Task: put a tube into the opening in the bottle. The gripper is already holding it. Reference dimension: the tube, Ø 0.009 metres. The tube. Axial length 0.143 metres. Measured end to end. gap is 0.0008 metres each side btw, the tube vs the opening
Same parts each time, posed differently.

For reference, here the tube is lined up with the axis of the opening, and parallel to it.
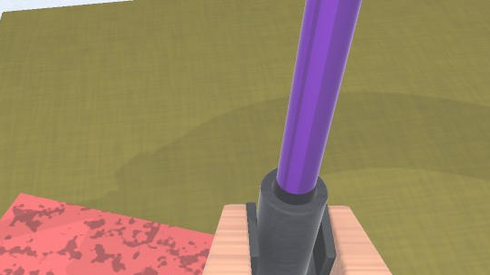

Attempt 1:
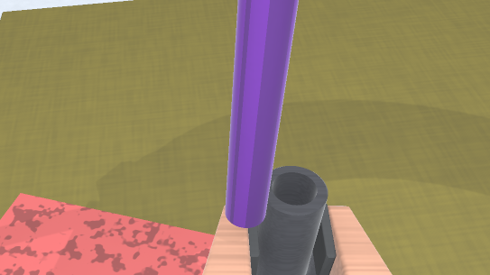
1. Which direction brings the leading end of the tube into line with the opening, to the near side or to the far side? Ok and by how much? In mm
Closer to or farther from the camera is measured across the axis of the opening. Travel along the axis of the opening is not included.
Far side, 9.7 mm
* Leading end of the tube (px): [245, 212]
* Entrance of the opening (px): [294, 188]
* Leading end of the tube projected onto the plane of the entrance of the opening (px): [245, 212]
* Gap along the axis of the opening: 0.1 mm

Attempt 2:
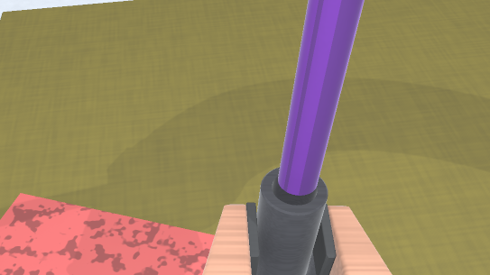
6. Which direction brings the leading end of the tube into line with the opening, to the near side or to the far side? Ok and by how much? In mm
Near side, 0.2 mm
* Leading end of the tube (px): [297, 180]
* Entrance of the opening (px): [294, 188]
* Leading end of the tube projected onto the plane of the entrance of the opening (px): [296, 188]
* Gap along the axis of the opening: 2.4 mm

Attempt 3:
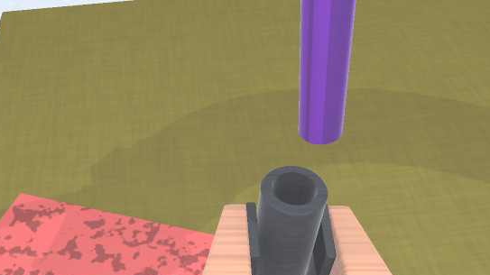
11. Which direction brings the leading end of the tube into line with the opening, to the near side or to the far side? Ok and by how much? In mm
Near side, 1.4 mm
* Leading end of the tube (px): [320, 129]
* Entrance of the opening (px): [294, 188]
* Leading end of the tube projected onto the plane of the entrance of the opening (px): [307, 186]
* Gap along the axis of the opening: 17.1 mm

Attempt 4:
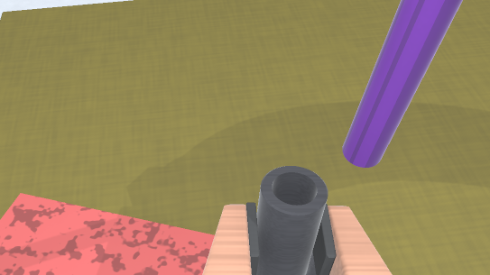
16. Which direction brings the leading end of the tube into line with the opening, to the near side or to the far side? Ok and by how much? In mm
Near side, 8.7 mm
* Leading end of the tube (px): [362, 151]
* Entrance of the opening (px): [294, 188]
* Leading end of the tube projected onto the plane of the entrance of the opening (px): [354, 176]
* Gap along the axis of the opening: 7.9 mm
